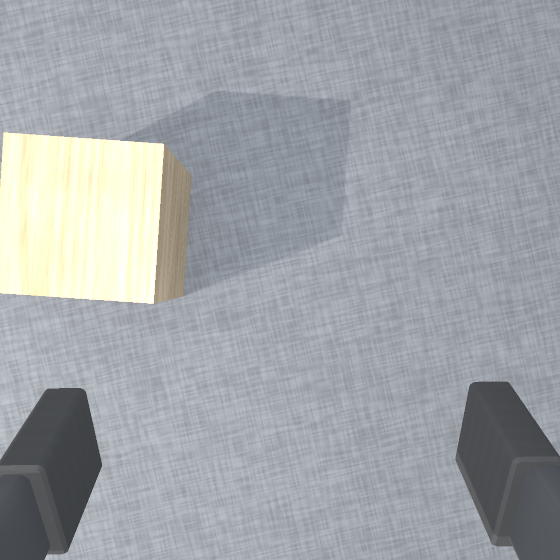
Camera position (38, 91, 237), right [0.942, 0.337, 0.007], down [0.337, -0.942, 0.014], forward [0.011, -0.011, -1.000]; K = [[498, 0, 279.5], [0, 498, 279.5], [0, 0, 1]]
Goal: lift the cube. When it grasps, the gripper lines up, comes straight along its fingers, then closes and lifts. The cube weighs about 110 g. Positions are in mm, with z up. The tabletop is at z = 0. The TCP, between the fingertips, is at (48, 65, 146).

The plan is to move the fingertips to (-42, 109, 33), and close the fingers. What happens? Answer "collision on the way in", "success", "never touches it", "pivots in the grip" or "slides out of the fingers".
success
